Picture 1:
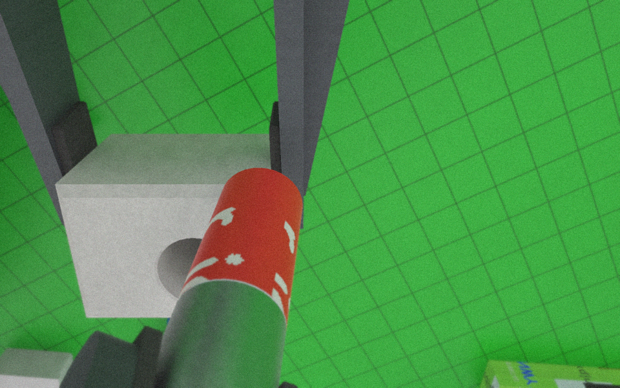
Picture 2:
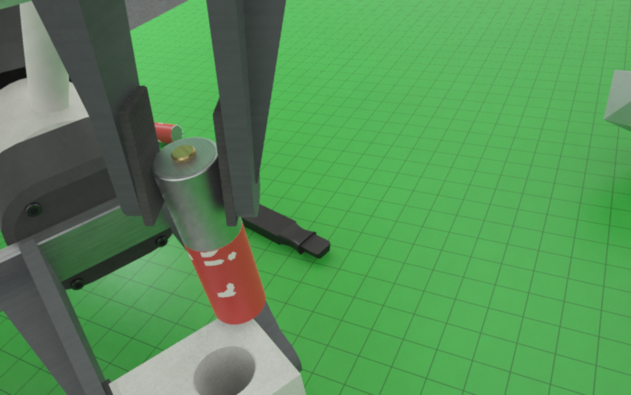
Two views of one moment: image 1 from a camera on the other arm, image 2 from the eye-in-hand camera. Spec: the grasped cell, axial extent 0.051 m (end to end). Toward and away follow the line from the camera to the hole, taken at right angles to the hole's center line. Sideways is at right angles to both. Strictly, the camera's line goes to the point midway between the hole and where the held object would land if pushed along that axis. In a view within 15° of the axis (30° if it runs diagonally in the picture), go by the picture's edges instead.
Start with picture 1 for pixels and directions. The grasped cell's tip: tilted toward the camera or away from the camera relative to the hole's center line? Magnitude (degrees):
6.3 degrees toward
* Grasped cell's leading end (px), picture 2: (239, 302)
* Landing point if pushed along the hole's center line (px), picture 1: (262, 199)
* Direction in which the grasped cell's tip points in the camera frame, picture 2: [0.13, 0.73, 0.67]
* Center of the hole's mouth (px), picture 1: (196, 273)
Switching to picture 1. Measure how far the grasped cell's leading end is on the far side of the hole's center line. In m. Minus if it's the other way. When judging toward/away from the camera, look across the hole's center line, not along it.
-0.0189
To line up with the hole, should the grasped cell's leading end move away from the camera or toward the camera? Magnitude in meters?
0.0189 m away
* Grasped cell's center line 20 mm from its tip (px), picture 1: (242, 278)
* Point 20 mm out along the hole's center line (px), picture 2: (201, 314)
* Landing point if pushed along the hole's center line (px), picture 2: (240, 305)
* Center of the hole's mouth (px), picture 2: (224, 370)
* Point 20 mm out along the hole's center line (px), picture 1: (169, 347)
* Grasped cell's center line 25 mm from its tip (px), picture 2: (215, 239)
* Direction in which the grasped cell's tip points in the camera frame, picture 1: [0.05, -0.51, 0.86]
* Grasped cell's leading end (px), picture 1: (261, 202)
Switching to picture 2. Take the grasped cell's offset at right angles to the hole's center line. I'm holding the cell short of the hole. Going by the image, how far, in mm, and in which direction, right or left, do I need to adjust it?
9.4 mm, left
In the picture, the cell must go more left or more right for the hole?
More left
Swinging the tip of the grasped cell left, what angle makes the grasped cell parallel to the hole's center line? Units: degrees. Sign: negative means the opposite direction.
1.8
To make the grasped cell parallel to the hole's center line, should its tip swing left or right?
Left
